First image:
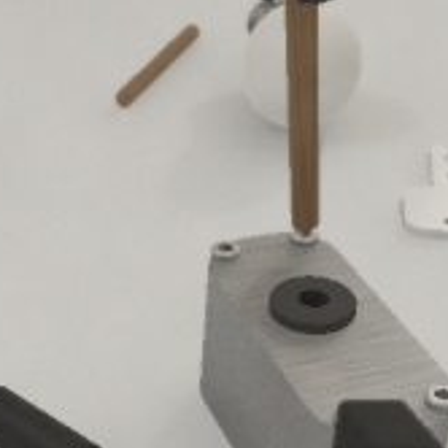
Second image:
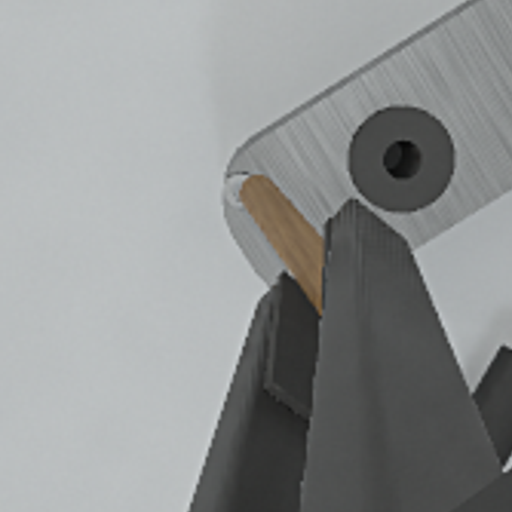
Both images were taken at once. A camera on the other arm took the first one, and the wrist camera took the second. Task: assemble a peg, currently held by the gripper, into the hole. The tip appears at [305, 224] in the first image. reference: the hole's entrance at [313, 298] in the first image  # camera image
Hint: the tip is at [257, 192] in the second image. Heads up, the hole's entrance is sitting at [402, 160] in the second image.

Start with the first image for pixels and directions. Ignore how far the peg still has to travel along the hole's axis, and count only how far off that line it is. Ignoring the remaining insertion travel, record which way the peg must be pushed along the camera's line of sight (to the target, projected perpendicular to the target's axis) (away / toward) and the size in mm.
Toward, 25 mm
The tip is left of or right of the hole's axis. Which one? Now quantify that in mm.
left, 4 mm
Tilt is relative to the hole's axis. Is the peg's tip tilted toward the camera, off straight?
No.
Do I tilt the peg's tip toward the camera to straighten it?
Yes.
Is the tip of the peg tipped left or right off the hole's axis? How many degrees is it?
right, 7 degrees
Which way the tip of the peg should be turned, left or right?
It should be turned to the left.
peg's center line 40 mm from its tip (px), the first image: [302, 53]
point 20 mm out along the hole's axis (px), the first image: [326, 210]
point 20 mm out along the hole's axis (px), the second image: [420, 166]
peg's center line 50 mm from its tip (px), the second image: [317, 268]
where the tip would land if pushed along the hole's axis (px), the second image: [257, 191]
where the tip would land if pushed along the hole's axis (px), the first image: [303, 236]
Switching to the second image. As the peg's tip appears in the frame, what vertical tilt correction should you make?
Tip tilted down
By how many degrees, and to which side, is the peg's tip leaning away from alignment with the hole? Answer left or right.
8 degrees, left
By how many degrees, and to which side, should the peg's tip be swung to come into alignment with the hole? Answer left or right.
8 degrees, right
